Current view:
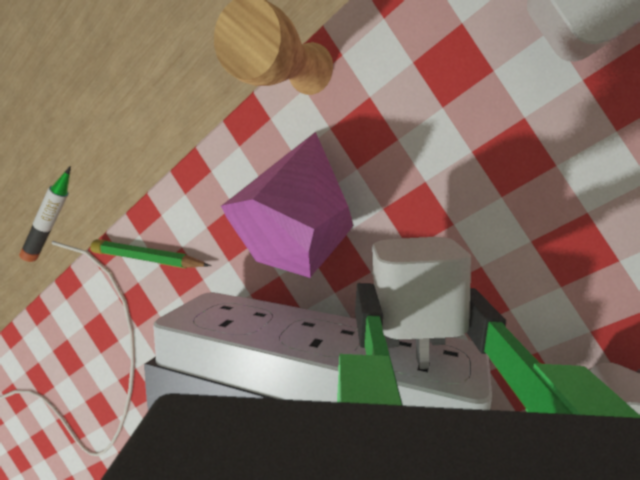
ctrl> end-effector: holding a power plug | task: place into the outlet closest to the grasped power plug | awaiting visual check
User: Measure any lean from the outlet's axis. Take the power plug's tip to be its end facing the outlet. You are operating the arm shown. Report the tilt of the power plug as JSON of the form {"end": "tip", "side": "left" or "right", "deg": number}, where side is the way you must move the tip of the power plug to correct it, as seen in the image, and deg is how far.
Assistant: {"end": "tip", "side": "left", "deg": 6}

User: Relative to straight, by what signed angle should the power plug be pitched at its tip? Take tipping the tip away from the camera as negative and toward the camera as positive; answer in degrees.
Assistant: +2°

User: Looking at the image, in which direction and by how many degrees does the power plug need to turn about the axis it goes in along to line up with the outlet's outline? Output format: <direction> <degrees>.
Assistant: clockwise 19

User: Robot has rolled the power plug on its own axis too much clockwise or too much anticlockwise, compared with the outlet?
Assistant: anticlockwise

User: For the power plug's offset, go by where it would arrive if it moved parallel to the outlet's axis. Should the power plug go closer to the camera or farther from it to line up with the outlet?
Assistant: Farther

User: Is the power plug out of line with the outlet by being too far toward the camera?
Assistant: Yes

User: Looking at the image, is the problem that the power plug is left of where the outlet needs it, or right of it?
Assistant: It's left of it.

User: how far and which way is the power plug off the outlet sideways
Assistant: 3.0 mm left
